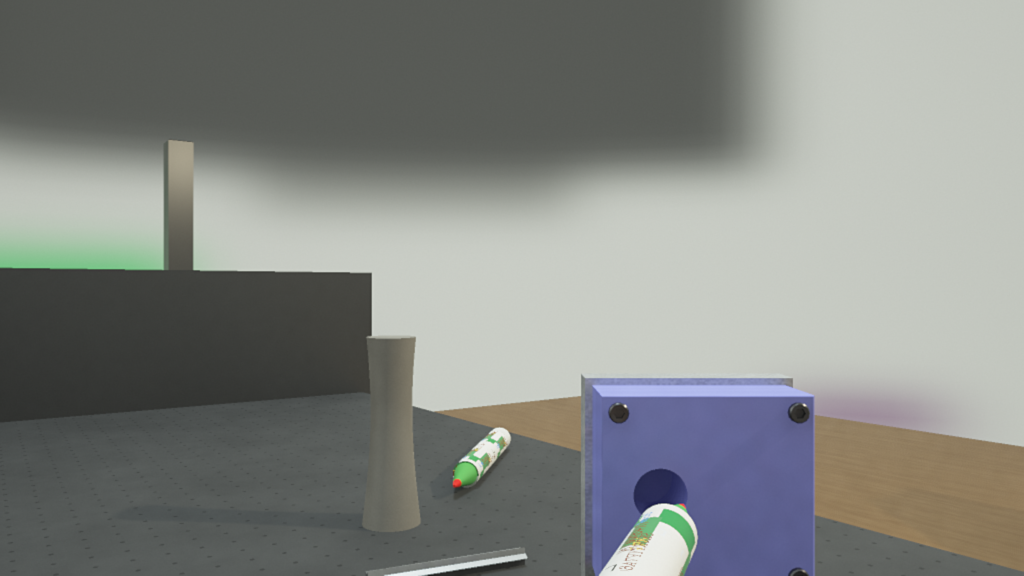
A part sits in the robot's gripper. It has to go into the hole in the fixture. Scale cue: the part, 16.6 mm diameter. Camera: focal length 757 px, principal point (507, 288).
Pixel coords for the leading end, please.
(682, 506)
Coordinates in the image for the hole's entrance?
(660, 495)
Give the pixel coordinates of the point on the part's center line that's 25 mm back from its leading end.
(669, 529)
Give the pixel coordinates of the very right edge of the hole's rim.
(687, 495)
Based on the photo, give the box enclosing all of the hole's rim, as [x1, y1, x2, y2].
[633, 468, 687, 522]
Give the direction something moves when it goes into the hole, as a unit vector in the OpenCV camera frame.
[0.00, 0.00, 1.00]
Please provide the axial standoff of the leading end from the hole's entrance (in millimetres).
8.2
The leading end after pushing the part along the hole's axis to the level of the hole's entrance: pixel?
(676, 499)
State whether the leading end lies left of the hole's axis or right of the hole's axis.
right
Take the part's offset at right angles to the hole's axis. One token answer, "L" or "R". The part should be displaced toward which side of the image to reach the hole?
L
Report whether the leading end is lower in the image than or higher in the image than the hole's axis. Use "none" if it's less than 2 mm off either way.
none
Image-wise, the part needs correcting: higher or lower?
Higher
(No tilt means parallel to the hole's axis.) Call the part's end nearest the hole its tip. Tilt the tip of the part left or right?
Left
